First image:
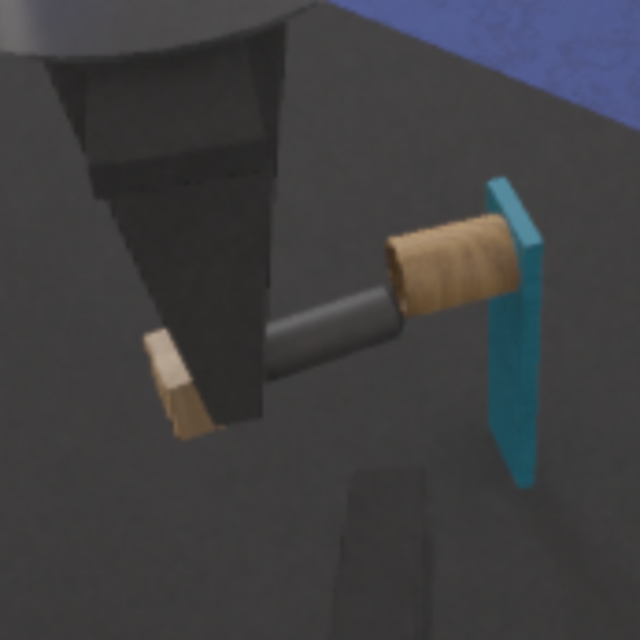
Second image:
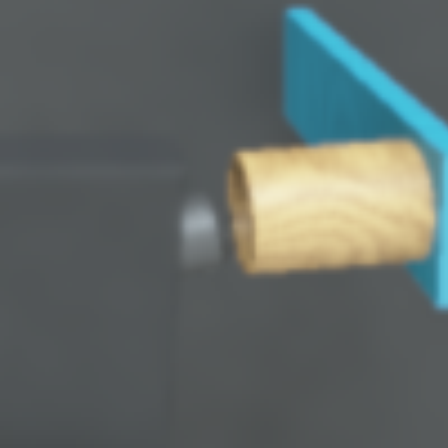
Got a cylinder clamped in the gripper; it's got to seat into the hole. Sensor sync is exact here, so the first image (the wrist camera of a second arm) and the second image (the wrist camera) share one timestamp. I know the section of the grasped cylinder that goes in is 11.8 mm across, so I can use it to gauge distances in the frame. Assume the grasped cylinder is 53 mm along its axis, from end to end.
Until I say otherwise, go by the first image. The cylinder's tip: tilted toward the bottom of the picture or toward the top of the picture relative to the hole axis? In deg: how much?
5 degrees up
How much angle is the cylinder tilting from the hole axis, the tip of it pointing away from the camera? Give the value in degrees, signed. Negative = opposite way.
+5
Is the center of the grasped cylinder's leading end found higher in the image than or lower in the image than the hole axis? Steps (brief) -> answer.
Tip at (396, 309), hole at (397, 278)
Gap along the axis ≈ 1.7 mm
Pushed straight in, it lands at (404, 307)
Its miss has a component of 29.5 px toward the bottom of the picture
Scale that way ≈ 4.66 px/mm
Offset = 29.5 / 4.66 = 6.3 mm
Final answer: lower
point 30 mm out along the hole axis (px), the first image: (261, 311)
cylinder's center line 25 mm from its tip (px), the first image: (287, 346)
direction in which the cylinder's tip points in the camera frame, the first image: [0.89, -0.29, 0.35]
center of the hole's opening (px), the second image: (241, 212)
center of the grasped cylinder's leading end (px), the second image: (224, 227)
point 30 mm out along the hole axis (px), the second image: (37, 228)
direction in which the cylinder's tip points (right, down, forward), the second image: [0.98, -0.19, -0.07]
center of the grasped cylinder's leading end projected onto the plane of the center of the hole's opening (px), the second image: (235, 226)
